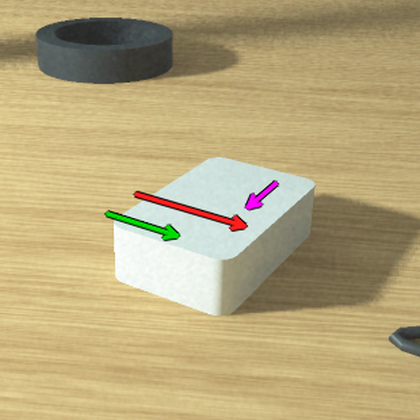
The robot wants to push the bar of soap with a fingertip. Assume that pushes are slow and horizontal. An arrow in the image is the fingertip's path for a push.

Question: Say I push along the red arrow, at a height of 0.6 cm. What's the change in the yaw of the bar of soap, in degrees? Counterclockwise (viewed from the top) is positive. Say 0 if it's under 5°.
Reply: -39
